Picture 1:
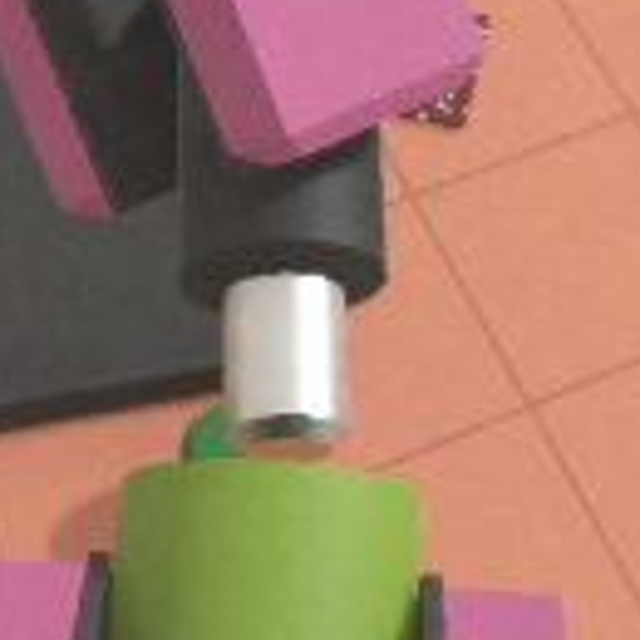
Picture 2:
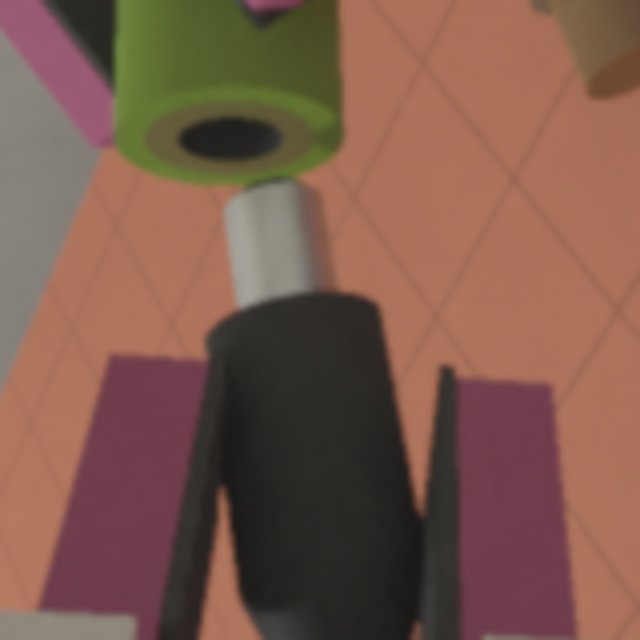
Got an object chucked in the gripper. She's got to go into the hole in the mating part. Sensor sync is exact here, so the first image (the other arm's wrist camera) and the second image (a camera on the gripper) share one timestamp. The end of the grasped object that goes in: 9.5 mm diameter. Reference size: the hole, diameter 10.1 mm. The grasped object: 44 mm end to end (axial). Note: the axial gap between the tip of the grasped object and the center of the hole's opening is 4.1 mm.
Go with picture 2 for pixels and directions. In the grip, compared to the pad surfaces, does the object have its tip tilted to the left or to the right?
Left
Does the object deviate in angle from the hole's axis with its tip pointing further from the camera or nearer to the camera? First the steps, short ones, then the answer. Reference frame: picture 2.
If it were straight, the object would be seen about 66° from end-on
It's seen about 64° from end-on
Its rear end leans 66 - 64 = 2° nearer to the camera, so its tip points further from the camera
=> Further
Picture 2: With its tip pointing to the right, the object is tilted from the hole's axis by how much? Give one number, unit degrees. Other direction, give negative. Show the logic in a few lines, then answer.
Tip at (272, 192)
30 mm back along its center line: (321, 497)
If it were straight, that would be at (276, 506)
The difference has a component of 44.3 px to the right
At about 11.52 px/mm, that's 44.3 / 11.52 = 3.8 mm
Its rear end leans asin(3.8 / 30) = 7° that way, so its tip points to the left
=> -7
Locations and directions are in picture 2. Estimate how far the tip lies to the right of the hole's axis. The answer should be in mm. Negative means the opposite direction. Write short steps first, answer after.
Tip at (272, 192), hole at (230, 139)
Gap along the axis ≈ 4.1 mm
Pushed straight in, it lands at (271, 153)
Its miss has a component of 40.8 px to the right
Scale that way ≈ 10.52 px/mm
Offset = 40.8 / 10.52 = 3.9 mm
=> 3.9
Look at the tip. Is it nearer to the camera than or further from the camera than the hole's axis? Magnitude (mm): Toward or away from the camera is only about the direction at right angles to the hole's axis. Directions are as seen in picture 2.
3.4 mm further
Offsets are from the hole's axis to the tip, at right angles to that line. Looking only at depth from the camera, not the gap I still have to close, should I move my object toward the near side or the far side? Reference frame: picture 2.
Toward the near side.
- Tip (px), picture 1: (287, 452)
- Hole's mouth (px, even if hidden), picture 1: (272, 492)
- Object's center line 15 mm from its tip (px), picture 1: (283, 269)
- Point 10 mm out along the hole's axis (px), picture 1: (282, 358)
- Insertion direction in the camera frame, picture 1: [-0.05, 0.93, -0.36]
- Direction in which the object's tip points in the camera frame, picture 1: [0.06, 0.90, -0.44]
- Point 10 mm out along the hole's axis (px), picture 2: (230, 237)
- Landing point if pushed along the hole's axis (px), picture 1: (283, 506)
